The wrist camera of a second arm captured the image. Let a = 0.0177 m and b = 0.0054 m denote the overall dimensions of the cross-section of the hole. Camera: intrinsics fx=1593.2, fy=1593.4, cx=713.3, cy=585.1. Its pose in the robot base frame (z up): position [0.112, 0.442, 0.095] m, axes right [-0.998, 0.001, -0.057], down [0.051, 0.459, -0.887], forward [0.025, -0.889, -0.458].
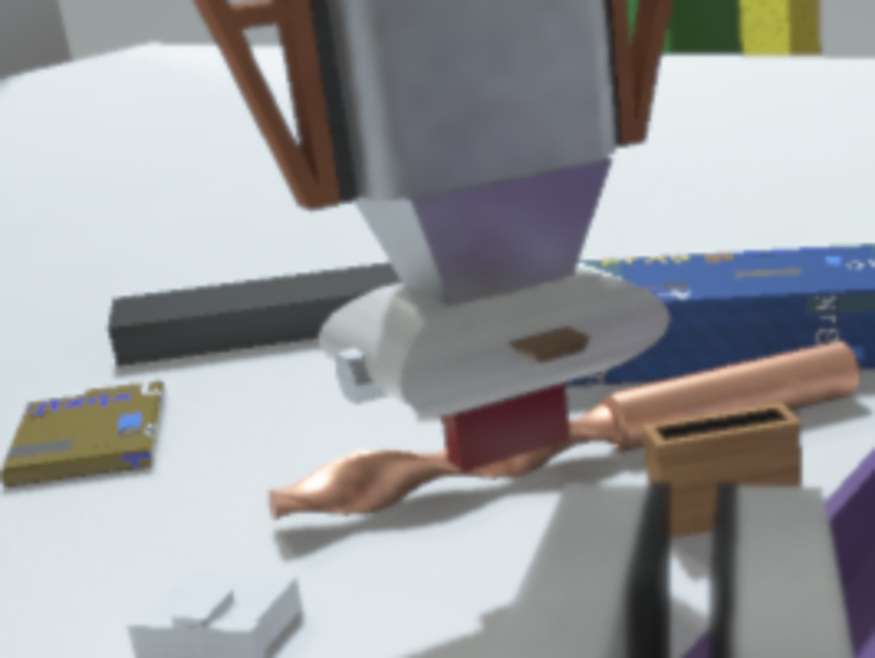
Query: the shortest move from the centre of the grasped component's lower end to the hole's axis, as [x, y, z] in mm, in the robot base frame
[-28.0, -8.7, 0.0]

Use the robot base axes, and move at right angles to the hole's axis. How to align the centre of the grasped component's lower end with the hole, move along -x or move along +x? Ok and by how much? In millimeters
28.0 mm -x

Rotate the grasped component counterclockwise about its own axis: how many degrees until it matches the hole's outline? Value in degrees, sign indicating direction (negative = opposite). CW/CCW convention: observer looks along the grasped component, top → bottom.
-19

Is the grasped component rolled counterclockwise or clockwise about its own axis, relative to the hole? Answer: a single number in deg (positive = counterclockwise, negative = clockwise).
19

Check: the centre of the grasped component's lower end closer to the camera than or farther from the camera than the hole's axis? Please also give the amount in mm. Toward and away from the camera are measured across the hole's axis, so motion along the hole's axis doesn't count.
6.2 mm closer

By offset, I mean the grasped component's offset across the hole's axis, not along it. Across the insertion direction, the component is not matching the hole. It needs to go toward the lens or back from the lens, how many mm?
Back from the lens, 6.2 mm.

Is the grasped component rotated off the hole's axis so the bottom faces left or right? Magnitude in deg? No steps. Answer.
0°

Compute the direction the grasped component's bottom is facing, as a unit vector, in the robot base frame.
[0.00, 0.00, -1.00]
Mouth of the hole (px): (721, 423)
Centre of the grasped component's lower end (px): (510, 452)
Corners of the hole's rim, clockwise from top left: (653, 427), (775, 407), (788, 420), (664, 440)
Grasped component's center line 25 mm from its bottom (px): (487, 267)
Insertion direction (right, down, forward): [0.06, 0.89, 0.46]
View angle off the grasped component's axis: 68°
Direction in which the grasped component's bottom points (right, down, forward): [0.06, 0.89, 0.46]
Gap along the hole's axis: 1.0 mm
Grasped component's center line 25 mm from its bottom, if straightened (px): (487, 267)
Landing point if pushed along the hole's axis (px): (511, 459)
